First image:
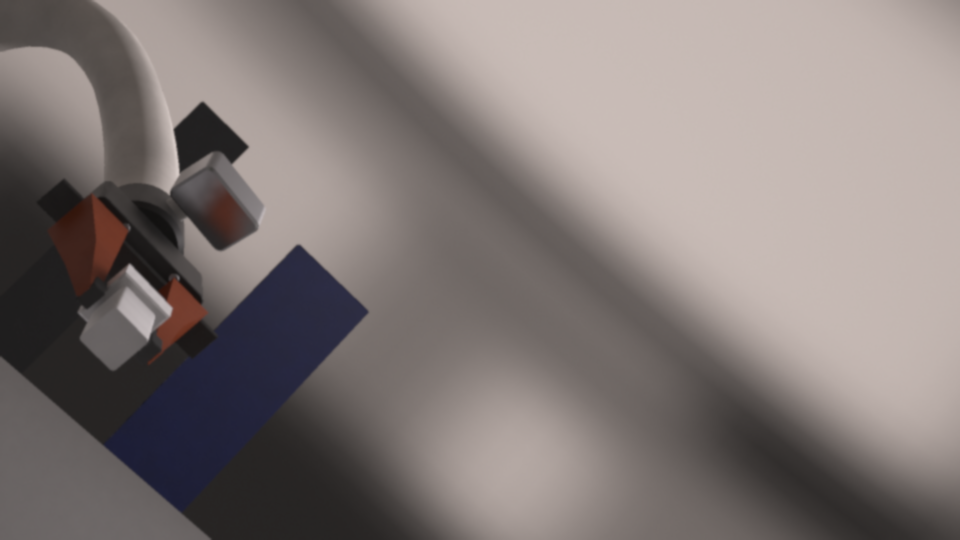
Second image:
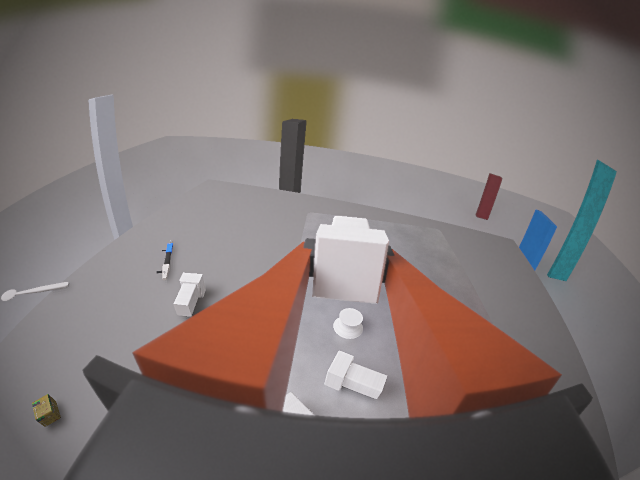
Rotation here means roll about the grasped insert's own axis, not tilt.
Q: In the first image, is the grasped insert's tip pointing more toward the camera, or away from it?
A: toward
